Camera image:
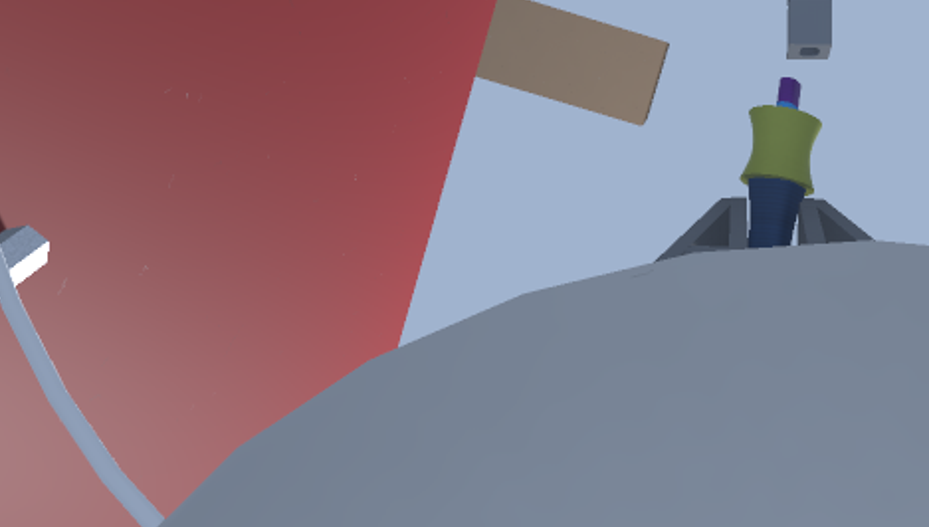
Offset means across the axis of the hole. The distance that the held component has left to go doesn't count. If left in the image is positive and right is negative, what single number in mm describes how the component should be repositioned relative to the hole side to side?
-2.5 mm

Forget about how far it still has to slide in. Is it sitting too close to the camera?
No

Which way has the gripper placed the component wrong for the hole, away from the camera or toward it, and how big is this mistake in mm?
Away from the camera, 2.1 mm.

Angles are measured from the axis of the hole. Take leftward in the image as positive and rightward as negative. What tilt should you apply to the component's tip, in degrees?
7°
